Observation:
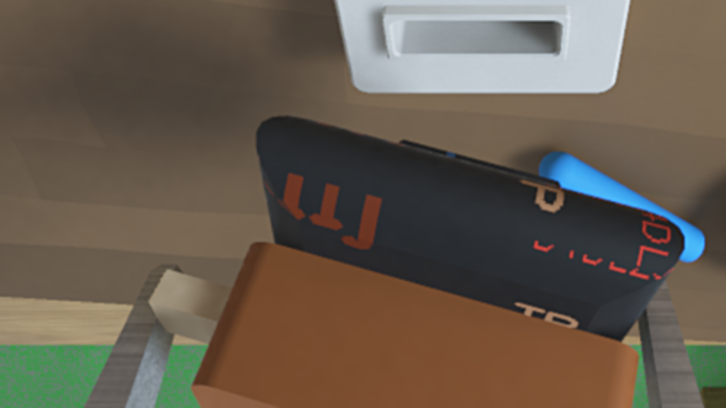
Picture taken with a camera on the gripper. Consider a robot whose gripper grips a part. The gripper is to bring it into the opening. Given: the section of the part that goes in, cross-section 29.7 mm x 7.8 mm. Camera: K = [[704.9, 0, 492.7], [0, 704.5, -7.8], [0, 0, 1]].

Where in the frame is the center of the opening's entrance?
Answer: x=476, y=39
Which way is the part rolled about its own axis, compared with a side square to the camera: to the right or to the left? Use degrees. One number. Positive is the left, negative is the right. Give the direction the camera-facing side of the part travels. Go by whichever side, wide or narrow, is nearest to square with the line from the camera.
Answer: 2
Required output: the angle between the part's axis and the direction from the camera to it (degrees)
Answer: 58 deg
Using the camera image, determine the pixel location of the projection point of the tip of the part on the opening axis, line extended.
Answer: x=474, y=133
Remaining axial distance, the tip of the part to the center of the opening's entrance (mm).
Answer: 21 mm
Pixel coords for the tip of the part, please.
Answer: x=477, y=171
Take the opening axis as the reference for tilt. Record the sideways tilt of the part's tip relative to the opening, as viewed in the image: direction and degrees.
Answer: Right, 13°
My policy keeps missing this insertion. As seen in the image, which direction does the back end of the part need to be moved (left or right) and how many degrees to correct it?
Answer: Right, 13 degrees
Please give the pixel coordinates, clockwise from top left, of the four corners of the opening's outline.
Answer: x=391, y=22, x=560, y=22, x=557, y=55, x=396, y=55
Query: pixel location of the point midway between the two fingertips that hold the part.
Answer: x=409, y=272
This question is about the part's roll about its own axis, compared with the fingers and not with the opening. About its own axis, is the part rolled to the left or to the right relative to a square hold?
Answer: Right
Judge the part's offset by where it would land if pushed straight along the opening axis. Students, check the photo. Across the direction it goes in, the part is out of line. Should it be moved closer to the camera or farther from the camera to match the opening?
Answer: Closer
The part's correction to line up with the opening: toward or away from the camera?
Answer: Toward
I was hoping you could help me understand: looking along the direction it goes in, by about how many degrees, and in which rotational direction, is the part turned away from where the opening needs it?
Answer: 7° clockwise
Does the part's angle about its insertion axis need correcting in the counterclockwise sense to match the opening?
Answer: Yes.
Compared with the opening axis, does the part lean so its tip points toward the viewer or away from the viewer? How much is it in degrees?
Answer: Toward, 1 deg
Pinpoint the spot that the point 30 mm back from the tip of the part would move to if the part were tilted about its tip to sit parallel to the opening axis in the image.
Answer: x=474, y=351
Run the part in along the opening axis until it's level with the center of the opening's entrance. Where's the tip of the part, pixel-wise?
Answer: x=479, y=78
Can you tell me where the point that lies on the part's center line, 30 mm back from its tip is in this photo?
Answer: x=429, y=346
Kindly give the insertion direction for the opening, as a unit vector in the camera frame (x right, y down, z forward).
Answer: [0.00, -0.68, 0.74]
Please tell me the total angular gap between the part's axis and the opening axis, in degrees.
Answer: 13 deg
